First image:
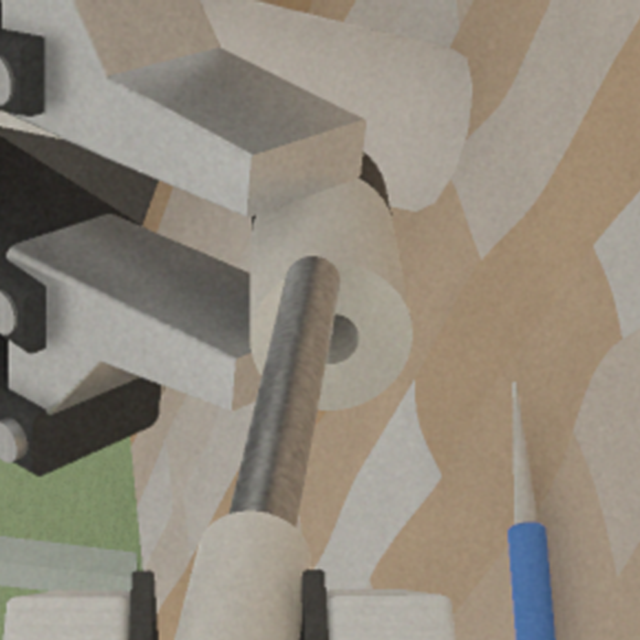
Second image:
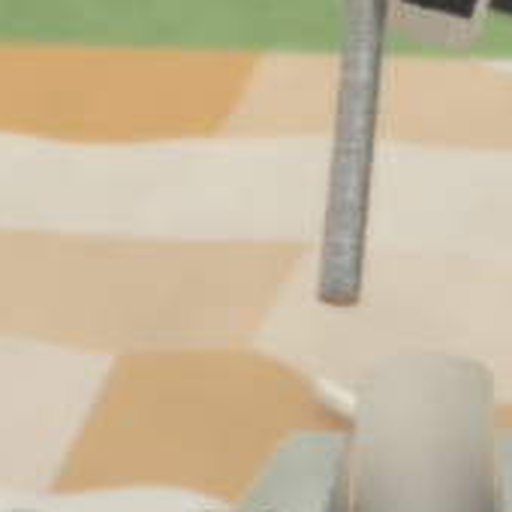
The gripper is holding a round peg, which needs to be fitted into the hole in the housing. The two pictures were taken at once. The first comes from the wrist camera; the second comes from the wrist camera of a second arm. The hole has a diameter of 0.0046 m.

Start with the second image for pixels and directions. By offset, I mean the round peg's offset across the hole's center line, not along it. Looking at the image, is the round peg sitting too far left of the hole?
Yes
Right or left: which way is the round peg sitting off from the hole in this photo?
left
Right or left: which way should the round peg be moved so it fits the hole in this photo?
right
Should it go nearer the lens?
No
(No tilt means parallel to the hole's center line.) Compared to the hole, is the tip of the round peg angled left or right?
Left.
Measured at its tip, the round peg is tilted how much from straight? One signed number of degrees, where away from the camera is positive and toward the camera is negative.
+7.3°
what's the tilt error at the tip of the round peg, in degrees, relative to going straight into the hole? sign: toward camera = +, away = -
-7.3°
